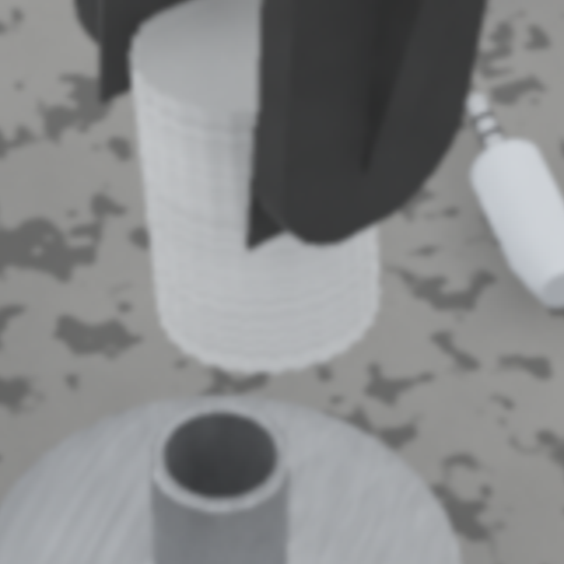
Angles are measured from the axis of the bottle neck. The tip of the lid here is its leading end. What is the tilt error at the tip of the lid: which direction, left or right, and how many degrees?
Right, 4.1°

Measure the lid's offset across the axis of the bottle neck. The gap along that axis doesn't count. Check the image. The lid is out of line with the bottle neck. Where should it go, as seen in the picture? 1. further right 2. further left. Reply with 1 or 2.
2

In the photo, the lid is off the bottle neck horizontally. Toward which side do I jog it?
The left side

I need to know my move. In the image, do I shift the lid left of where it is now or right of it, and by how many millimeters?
Left of it, 4.5 mm

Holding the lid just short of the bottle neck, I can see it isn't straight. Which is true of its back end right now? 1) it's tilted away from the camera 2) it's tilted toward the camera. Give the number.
1

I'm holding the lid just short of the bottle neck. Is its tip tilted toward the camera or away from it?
Toward the camera.
